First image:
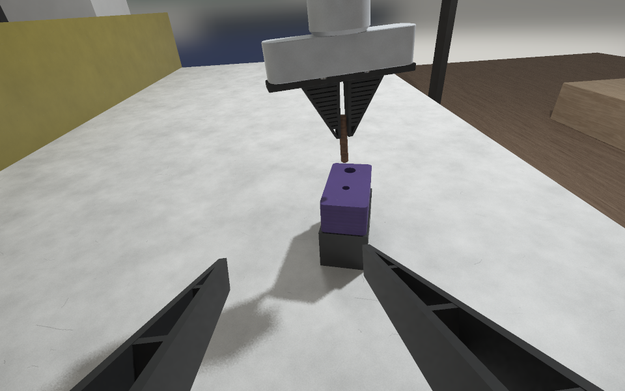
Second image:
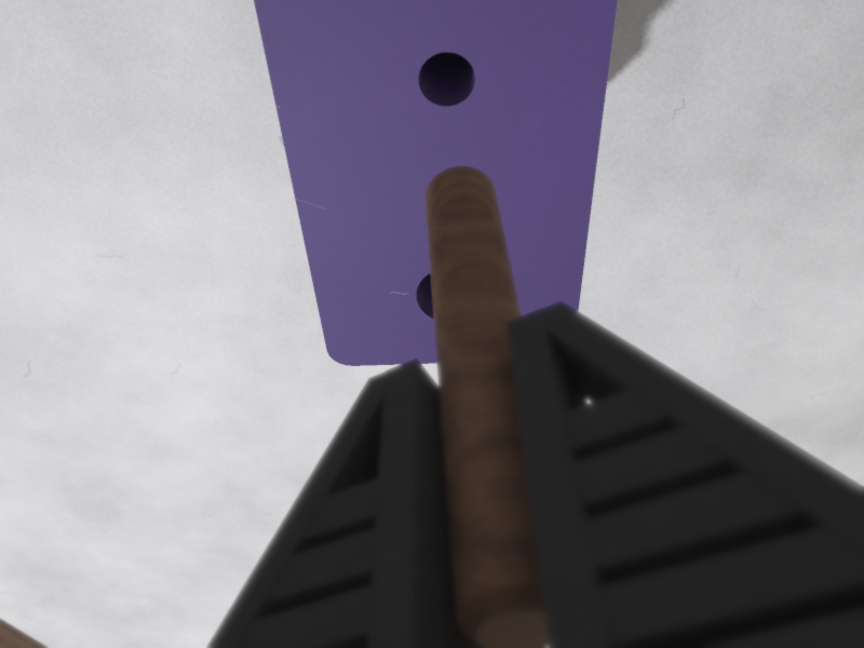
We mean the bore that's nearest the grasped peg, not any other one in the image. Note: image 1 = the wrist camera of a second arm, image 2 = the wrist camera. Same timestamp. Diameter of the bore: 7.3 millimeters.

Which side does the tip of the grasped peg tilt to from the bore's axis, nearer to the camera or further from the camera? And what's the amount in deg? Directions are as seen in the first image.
1 deg further

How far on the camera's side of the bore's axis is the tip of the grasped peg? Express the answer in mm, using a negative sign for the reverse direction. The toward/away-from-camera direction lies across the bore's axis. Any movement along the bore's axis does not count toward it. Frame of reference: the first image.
2.0

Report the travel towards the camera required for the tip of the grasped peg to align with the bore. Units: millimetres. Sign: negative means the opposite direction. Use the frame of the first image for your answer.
-2.0

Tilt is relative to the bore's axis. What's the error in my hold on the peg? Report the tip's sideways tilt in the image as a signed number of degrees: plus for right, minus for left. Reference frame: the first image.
3°

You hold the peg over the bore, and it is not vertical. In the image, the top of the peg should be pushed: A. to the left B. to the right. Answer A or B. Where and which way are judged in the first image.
B
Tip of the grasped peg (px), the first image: [344, 161]
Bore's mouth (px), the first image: [345, 187]
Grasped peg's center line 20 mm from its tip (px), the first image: [343, 141]
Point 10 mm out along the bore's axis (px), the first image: [345, 178]
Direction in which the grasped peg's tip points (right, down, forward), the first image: [0.11, 0.84, 0.54]
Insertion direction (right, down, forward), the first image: [0.05, 0.84, 0.53]
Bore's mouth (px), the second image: [446, 79]
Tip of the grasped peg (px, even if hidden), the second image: [459, 192]
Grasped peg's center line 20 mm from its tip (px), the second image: [479, 331]
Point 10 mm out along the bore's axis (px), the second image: [447, 117]
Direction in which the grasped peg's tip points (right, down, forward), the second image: [-0.05, -0.67, 0.74]
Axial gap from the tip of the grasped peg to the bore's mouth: 29.3 mm
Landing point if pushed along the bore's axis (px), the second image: [453, 63]
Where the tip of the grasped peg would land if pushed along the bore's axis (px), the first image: [344, 188]

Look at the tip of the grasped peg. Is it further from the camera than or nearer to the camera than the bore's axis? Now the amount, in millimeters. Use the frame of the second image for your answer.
2.1 mm nearer

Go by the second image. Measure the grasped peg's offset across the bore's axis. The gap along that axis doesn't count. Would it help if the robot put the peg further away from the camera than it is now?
Yes
